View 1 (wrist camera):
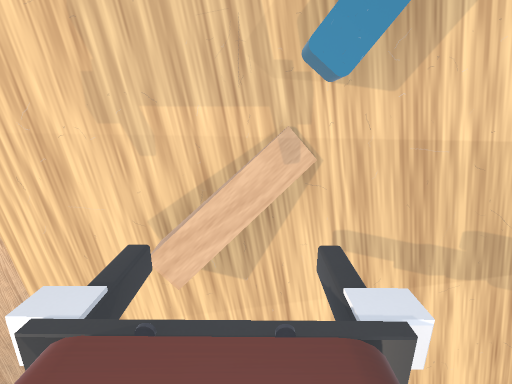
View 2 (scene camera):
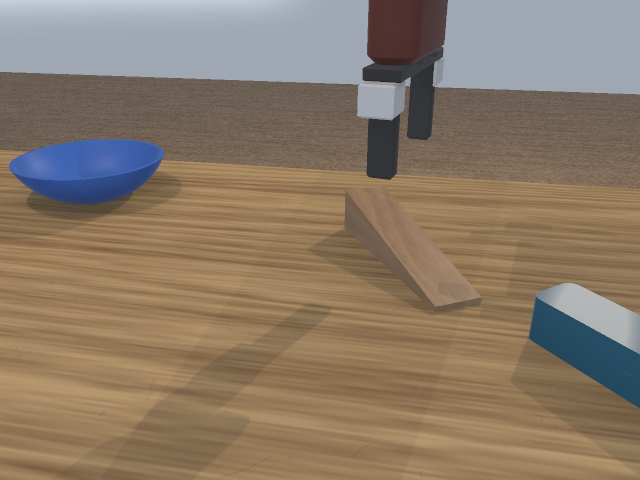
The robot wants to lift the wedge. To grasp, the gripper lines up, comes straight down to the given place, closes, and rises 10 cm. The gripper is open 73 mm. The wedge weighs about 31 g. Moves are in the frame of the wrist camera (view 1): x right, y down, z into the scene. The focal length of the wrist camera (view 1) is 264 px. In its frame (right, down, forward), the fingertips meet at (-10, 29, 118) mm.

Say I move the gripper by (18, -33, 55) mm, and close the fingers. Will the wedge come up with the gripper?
No.

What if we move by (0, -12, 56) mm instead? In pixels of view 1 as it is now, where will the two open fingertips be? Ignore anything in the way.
(186, 216) and (296, 217)

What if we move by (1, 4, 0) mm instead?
(155, 265) and (319, 266)

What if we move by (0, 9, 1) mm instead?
(153, 276) and (315, 277)
